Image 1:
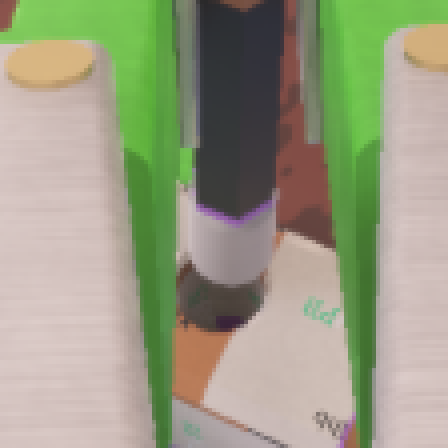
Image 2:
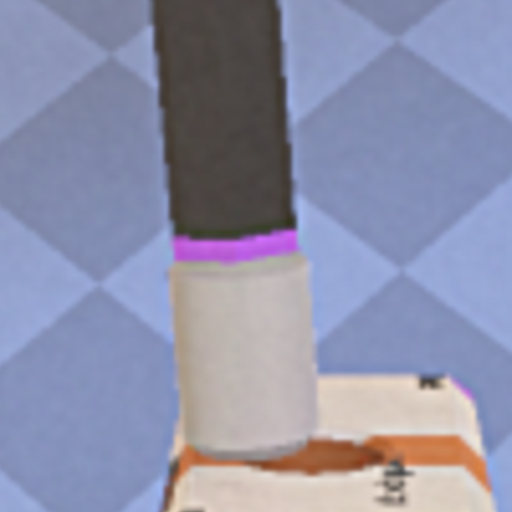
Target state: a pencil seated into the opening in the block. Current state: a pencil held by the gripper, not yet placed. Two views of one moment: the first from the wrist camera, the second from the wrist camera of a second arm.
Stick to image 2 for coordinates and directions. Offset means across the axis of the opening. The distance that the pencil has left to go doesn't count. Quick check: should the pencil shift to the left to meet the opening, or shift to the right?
It should shift to the right.
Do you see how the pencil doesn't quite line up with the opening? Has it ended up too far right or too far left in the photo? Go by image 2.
It's ended up too far left.
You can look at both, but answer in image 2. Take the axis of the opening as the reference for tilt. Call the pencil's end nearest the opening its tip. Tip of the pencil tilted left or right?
Right
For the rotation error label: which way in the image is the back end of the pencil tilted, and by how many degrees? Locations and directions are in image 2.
Left, 4°
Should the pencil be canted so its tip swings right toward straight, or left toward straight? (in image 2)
Left
